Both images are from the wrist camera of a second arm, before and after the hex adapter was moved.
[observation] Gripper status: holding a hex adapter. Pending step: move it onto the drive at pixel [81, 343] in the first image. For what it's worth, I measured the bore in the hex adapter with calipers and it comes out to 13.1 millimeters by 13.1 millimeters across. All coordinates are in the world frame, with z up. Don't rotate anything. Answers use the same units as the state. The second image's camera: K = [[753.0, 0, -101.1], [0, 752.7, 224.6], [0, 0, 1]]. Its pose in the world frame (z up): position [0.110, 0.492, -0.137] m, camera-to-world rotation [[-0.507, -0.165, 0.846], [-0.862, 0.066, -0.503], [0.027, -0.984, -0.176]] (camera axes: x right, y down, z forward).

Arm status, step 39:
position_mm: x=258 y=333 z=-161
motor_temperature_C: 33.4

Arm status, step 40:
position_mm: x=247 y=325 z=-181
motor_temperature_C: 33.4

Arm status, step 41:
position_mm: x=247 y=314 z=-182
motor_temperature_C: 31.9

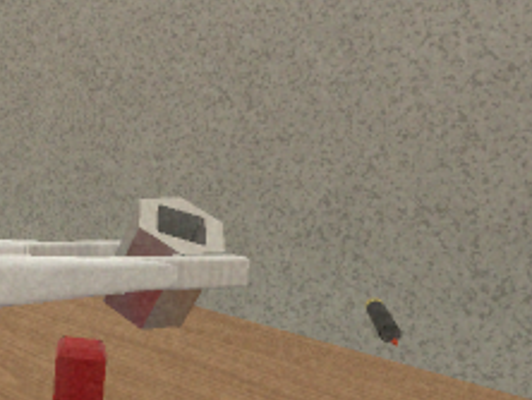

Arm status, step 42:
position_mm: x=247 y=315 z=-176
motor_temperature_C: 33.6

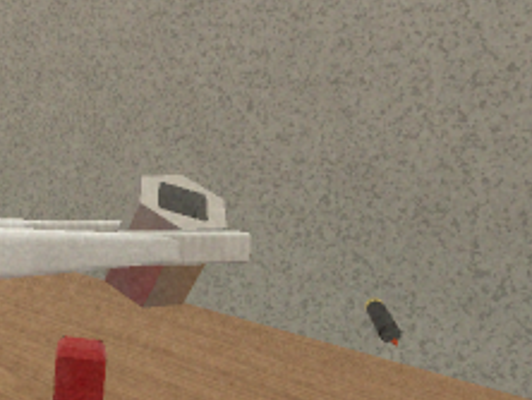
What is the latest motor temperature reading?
33.6 C

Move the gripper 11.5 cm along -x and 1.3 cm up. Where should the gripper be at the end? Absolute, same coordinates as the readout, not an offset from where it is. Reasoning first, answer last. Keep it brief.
Now at x=247 y=315 z=-176
Move by x=-115 y=0 z=13
x: 247 - 115 = 132
y: 315 + 0 = 315
z: -176 + 13 = -163
Final answer: x=132 y=315 z=-163
